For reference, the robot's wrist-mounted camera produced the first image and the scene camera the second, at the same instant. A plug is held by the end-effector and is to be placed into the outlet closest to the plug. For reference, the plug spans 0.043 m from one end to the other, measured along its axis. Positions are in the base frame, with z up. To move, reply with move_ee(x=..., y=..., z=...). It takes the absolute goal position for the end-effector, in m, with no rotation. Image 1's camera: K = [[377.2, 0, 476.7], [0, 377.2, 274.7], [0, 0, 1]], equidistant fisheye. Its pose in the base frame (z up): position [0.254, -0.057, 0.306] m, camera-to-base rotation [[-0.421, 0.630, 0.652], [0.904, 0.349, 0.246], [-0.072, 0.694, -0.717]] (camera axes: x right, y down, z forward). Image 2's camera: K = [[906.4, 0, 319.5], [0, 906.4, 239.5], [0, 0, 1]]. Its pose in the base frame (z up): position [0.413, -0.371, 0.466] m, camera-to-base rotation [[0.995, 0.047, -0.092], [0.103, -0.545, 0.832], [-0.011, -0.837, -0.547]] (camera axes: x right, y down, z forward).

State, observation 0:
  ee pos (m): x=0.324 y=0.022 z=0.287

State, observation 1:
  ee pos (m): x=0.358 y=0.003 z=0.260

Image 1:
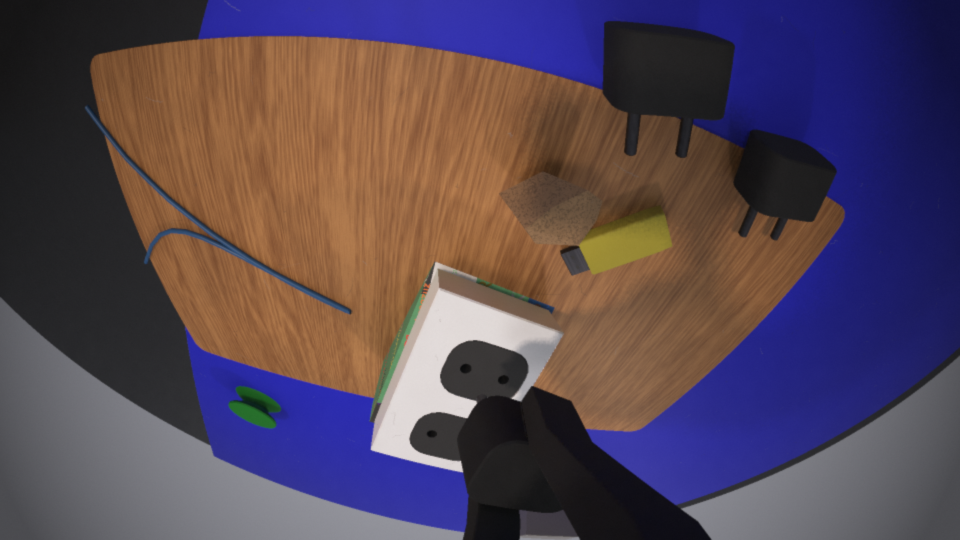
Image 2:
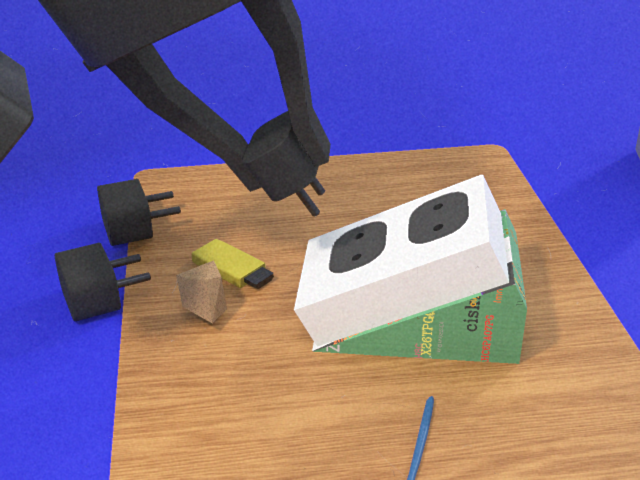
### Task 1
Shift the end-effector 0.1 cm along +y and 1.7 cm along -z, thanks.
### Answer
move_ee(x=0.358, y=0.004, z=0.243)
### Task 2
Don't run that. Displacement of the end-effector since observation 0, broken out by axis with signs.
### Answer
x=0.034 y=-0.019 z=-0.027
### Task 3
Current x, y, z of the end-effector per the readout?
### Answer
x=0.358 y=0.003 z=0.260
